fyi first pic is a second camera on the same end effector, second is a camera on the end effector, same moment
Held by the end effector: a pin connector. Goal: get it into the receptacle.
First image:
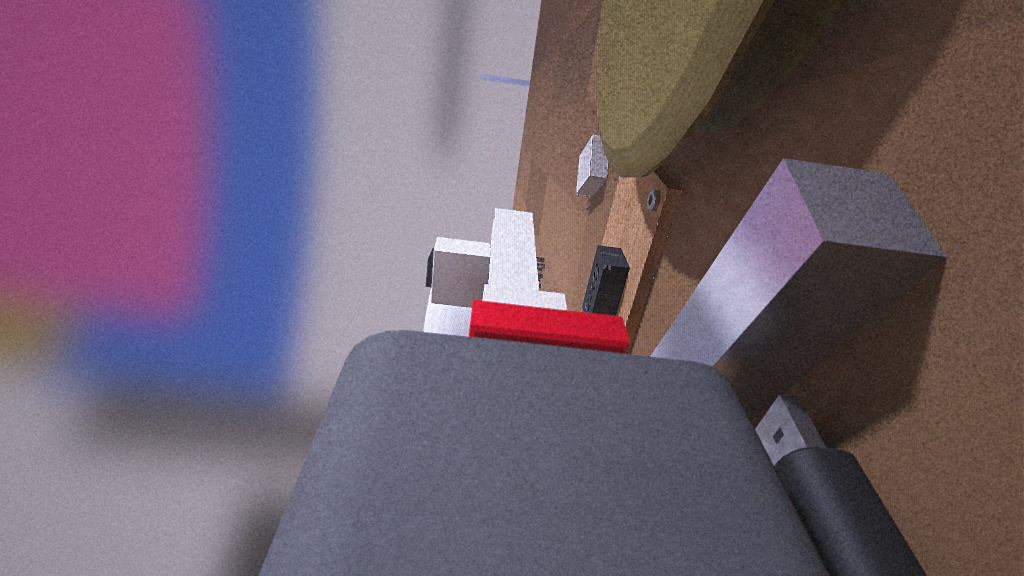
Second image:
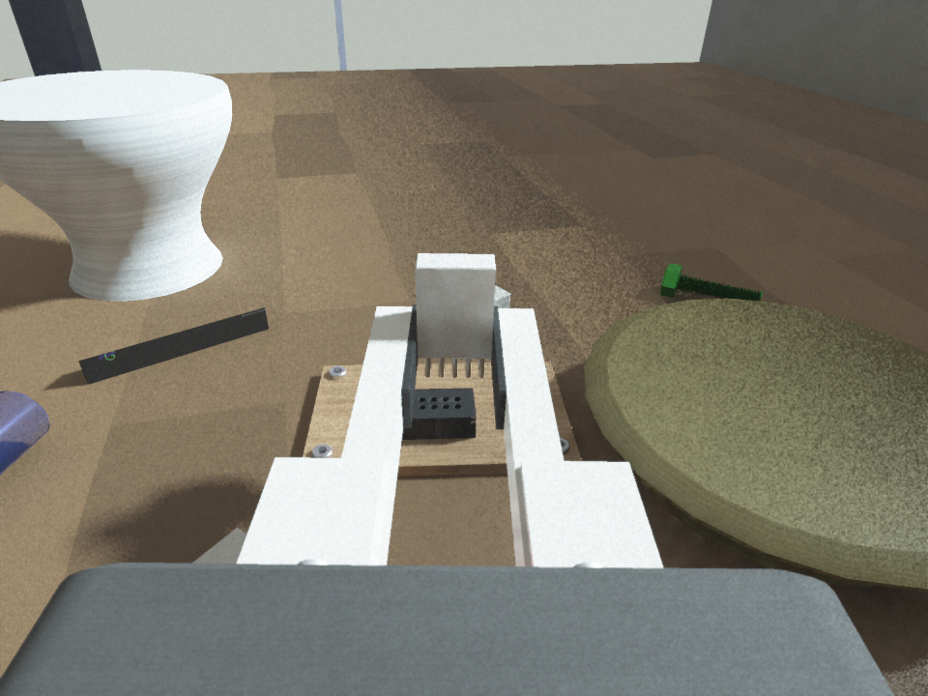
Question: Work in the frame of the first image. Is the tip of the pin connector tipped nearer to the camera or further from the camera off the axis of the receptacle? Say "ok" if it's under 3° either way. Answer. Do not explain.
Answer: ok

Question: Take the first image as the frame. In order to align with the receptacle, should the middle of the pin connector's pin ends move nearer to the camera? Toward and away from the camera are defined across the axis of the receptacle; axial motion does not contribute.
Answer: no

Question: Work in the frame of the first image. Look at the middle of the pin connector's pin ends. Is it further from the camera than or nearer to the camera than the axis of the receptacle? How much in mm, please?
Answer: 12 mm nearer

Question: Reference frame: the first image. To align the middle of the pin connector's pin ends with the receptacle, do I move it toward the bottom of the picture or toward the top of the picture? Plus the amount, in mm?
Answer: 1 mm up

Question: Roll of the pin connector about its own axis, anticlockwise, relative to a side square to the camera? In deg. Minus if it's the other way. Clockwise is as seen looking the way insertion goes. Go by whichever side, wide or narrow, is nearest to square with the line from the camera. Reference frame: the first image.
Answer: -32

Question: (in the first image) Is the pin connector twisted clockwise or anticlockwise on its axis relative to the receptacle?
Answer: clockwise

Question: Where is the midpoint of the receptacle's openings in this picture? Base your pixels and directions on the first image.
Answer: (592, 287)

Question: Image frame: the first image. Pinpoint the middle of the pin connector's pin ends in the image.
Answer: (540, 282)

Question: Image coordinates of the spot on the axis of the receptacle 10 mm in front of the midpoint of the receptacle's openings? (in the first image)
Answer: (562, 283)

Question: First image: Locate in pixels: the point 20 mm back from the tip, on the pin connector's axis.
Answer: (474, 275)

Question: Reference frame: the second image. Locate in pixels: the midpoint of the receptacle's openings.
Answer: (433, 402)

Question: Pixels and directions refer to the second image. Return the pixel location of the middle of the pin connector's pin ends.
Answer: (454, 372)

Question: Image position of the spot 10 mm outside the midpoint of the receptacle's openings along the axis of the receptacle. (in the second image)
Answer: (433, 375)

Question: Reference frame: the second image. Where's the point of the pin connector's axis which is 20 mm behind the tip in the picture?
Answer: (455, 306)

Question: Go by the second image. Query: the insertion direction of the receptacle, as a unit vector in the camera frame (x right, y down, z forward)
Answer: [-0.02, 0.83, 0.55]

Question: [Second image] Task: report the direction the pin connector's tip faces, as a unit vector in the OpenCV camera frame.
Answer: [-0.02, 0.83, 0.55]

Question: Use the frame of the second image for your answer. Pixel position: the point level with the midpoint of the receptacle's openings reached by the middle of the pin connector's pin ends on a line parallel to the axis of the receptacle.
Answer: (453, 427)

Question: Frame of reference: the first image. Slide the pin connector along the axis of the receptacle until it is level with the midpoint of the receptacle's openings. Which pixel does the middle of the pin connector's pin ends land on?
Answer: (601, 290)

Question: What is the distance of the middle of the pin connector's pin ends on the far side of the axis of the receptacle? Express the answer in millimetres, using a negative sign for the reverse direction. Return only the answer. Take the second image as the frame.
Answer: -11

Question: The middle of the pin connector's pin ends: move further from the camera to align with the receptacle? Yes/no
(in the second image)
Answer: yes
